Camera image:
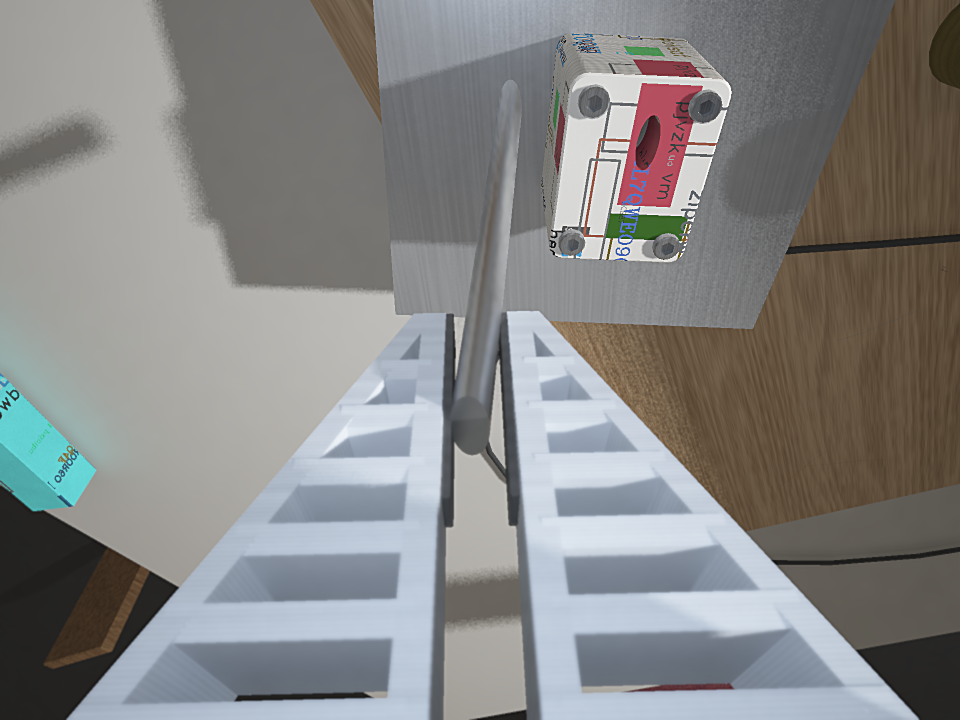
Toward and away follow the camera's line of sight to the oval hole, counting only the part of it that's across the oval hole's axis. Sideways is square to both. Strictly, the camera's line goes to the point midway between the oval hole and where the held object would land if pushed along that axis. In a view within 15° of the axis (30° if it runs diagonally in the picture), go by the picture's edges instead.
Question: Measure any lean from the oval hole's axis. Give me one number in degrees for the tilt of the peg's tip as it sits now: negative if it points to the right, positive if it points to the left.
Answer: -7°
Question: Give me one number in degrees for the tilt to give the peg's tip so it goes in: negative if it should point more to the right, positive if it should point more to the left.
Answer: +7°
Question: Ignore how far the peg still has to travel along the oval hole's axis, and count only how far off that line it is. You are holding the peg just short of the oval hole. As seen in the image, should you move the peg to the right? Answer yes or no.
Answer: Yes
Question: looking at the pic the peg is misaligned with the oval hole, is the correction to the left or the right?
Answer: to the right
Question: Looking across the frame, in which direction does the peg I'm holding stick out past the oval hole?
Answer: To the left.
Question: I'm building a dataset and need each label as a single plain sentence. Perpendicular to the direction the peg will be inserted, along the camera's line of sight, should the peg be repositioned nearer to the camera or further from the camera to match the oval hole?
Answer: It should be repositioned further from the camera.
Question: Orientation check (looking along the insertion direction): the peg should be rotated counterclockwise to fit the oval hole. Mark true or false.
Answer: False
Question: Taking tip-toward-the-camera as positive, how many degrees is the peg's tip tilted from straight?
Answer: 6 degrees
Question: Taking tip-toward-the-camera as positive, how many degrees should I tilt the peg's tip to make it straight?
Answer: -6 degrees
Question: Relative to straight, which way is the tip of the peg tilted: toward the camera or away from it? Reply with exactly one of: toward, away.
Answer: toward
